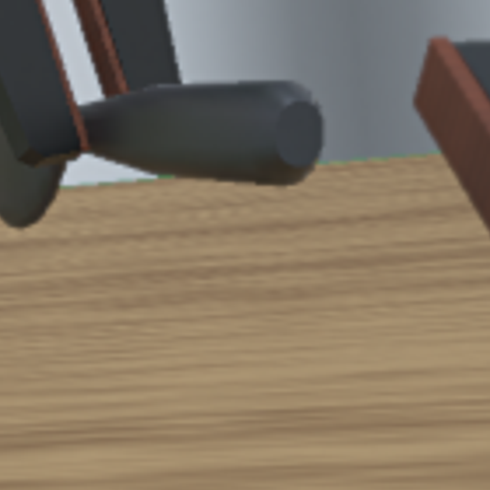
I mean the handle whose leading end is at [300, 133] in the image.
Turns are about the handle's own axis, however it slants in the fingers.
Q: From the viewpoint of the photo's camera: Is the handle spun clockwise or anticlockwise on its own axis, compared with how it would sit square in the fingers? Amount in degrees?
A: clockwise, 10°
